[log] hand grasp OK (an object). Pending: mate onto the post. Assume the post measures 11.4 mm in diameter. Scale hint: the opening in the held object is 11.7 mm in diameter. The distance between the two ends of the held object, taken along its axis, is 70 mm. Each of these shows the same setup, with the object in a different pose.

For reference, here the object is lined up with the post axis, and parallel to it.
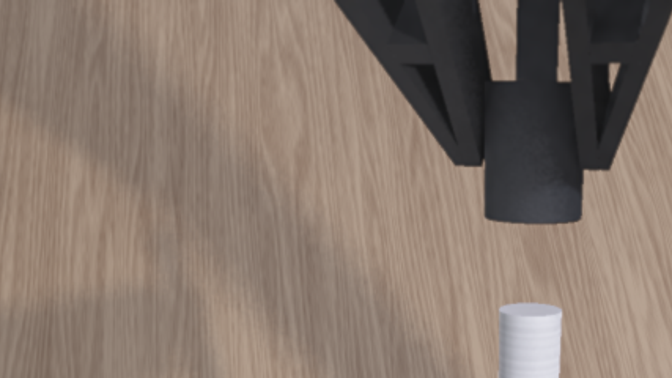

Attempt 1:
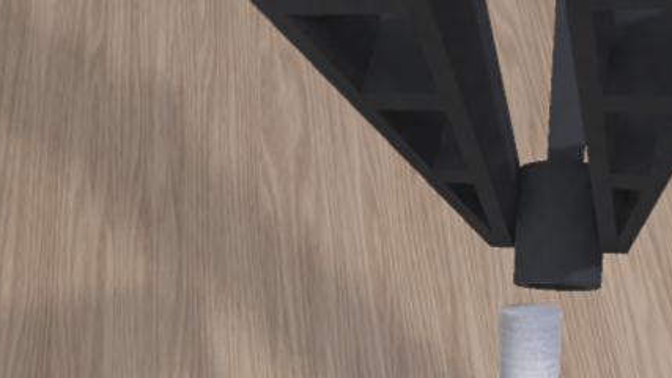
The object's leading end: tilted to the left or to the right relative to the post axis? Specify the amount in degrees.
left, 1.4 degrees
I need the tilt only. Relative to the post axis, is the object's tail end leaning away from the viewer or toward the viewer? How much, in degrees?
away, 16.4 degrees

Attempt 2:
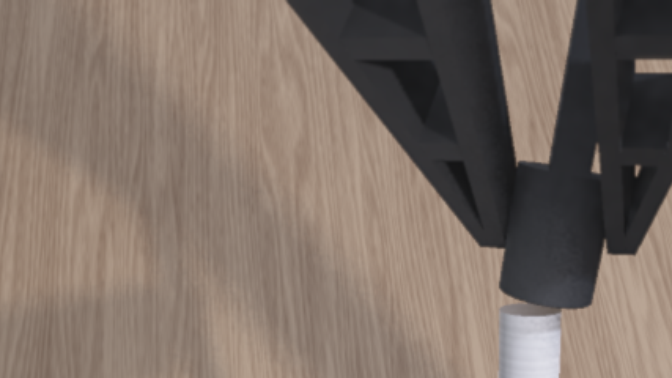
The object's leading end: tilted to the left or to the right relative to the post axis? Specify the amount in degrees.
left, 8.4 degrees
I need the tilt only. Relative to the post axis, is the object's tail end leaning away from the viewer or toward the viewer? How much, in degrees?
toward, 1.6 degrees

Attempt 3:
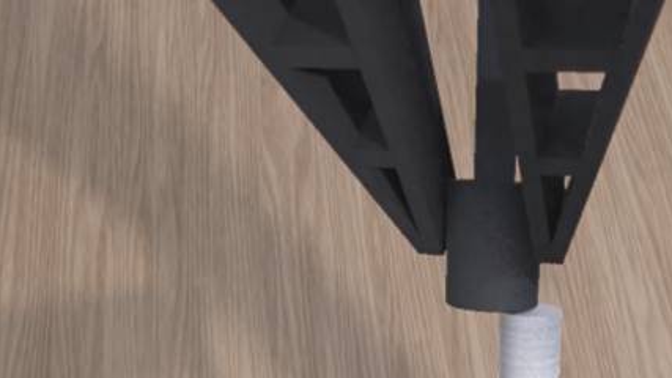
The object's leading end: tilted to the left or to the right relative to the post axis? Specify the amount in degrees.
left, 1.4 degrees
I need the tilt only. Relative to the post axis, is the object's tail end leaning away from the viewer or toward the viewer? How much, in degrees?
away, 2.1 degrees

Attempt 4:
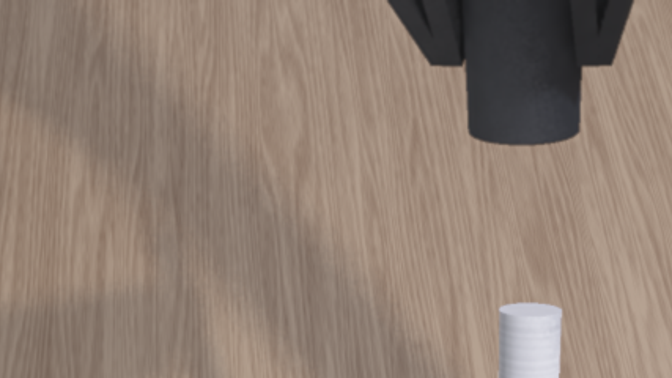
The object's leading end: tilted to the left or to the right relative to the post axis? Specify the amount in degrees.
right, 1.4 degrees
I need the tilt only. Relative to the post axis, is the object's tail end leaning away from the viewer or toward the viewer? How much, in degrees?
toward, 12.5 degrees

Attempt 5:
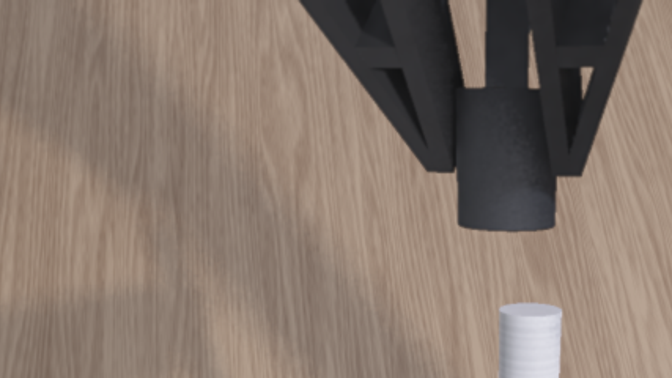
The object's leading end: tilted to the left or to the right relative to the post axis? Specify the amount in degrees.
0.0 degrees
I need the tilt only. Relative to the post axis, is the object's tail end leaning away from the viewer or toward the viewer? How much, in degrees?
0.0 degrees
